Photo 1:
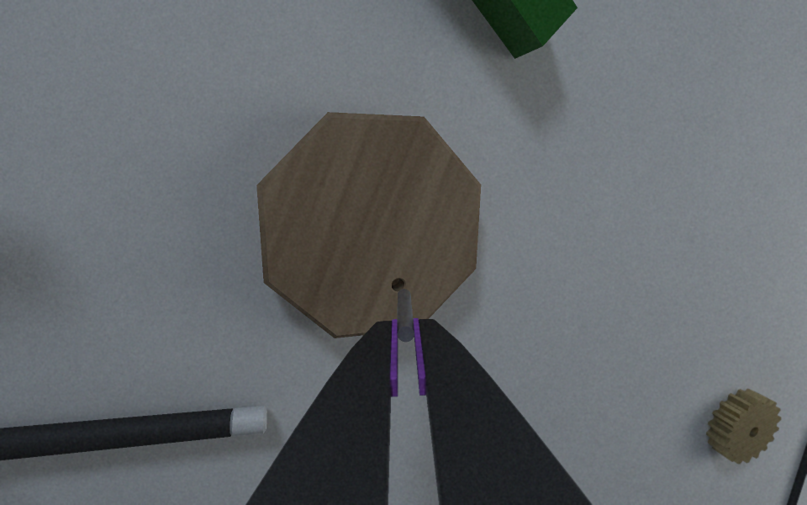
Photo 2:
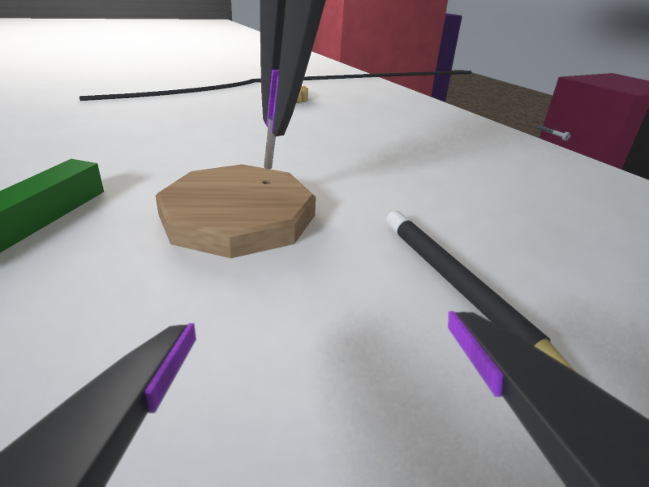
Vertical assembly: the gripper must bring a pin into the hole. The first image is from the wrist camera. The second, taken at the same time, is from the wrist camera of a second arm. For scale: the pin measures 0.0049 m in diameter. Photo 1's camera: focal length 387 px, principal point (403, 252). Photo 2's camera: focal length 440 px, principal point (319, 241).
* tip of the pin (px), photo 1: (404, 295)
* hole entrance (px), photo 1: (398, 285)
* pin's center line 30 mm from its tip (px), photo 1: (405, 331)
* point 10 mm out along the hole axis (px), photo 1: (405, 293)
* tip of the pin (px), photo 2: (267, 166)
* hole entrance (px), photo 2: (267, 182)
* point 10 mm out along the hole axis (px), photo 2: (266, 166)
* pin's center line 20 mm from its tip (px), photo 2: (271, 137)
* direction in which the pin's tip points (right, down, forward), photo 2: [-0.17, 0.70, 0.69]
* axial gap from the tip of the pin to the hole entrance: 9.9 mm
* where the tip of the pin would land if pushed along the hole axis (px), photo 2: (268, 182)
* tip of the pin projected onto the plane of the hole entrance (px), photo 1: (397, 286)
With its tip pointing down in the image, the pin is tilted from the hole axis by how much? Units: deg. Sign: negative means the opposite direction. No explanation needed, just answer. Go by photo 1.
-1
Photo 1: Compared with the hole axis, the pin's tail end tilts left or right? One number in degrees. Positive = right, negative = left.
-15
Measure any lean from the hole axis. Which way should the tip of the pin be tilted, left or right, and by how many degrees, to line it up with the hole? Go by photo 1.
Left, 15 degrees
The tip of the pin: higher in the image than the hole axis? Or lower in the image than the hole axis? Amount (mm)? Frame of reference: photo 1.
lower, 0.5 mm
